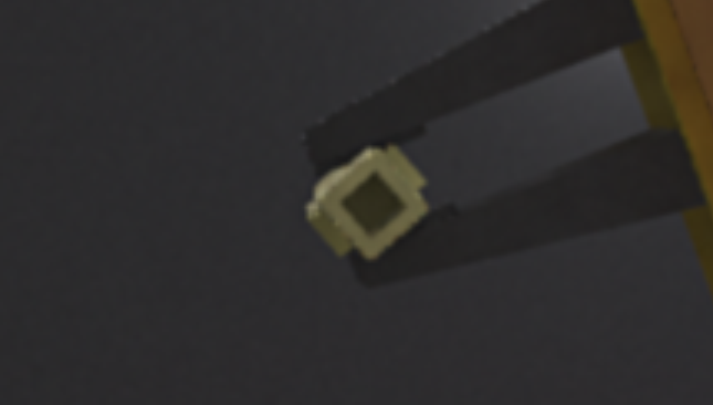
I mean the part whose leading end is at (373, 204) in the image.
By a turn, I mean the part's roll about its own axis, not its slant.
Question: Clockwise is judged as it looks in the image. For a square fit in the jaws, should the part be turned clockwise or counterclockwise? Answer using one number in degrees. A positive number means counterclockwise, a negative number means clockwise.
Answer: -19
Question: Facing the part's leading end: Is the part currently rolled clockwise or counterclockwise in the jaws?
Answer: Counterclockwise
